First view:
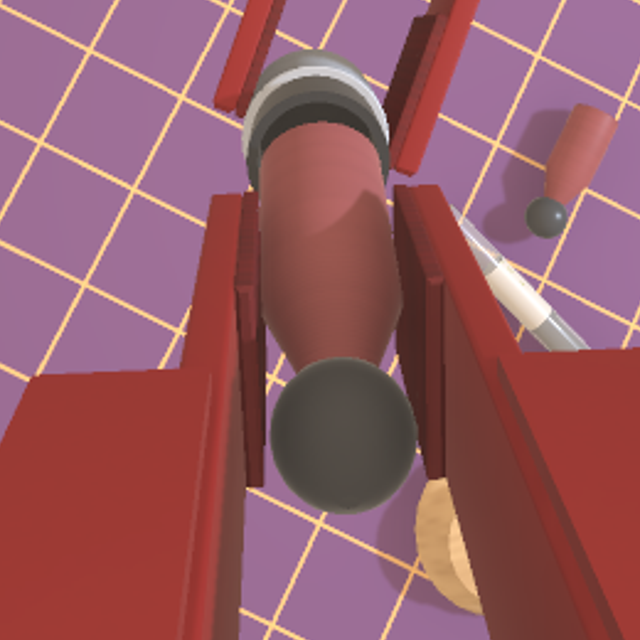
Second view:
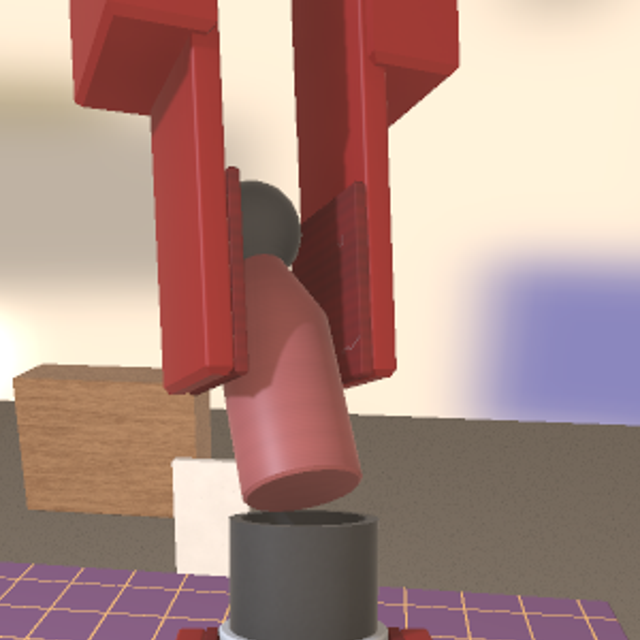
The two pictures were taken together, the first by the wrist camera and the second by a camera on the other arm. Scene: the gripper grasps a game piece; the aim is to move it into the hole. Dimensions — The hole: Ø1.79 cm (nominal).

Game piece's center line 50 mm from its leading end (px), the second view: (245, 198)
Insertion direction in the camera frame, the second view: [0.00, 0.99, 0.12]
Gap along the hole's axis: 4 mm
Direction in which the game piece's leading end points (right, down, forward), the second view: [0.17, 0.94, -0.29]
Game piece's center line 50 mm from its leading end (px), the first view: (348, 493)
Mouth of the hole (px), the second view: (303, 517)
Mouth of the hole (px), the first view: (318, 161)

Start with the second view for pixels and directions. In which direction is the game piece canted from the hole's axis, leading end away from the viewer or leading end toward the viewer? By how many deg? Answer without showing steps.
Toward, 23 degrees

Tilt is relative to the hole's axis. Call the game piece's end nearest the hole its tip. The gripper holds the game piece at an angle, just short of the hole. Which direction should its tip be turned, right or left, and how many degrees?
Left, 11 degrees
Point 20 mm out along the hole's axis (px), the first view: (323, 199)
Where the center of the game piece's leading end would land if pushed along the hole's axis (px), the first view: (319, 162)
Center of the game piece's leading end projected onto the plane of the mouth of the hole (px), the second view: (302, 517)
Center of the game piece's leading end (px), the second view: (303, 491)
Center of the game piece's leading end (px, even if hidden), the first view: (319, 168)
